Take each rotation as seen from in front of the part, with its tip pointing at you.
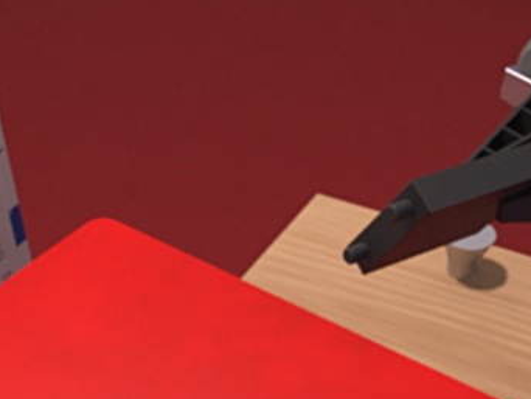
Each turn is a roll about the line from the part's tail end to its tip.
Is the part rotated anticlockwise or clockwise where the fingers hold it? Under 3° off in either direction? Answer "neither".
Clockwise
